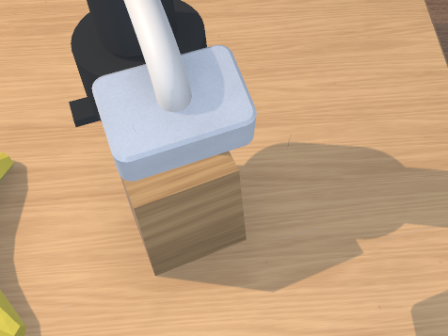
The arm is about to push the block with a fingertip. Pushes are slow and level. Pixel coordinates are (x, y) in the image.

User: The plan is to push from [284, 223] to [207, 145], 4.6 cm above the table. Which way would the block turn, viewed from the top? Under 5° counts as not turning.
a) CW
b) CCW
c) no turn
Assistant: b
